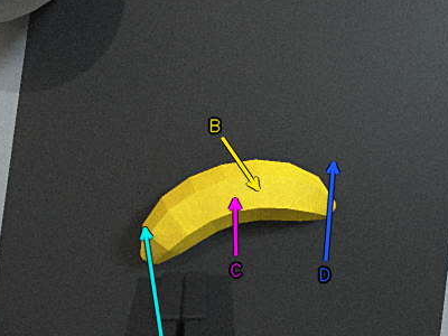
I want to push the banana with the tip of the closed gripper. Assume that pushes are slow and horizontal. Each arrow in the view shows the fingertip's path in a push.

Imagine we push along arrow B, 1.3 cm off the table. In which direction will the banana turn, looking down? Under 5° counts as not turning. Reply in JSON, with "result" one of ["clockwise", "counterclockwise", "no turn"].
{"result": "clockwise"}
